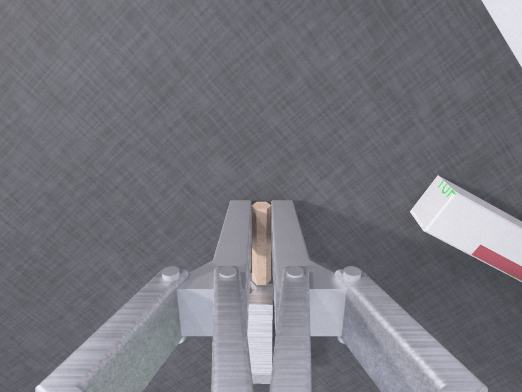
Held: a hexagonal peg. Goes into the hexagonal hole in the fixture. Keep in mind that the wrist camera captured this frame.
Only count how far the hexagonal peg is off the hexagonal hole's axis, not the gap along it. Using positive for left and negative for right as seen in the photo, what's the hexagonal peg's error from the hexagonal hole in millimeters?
-6.5 mm
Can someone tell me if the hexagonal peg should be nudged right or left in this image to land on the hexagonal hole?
It should be nudged left.
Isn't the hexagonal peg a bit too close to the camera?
No
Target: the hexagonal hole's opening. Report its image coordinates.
[245, 287]
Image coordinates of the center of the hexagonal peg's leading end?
[261, 280]
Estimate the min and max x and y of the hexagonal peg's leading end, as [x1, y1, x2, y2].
[252, 275, 270, 285]
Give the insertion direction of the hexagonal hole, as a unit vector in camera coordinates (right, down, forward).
[0.00, 0.91, 0.41]
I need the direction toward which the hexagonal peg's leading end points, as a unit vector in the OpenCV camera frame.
[0.00, 0.91, 0.41]
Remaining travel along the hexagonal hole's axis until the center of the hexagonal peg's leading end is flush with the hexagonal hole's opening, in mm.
1.6 mm
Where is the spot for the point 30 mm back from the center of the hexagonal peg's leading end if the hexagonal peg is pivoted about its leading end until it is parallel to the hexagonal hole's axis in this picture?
[261, 215]
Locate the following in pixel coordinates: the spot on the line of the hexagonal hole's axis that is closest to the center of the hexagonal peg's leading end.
[245, 284]
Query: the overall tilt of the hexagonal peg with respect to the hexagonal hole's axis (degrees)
0°
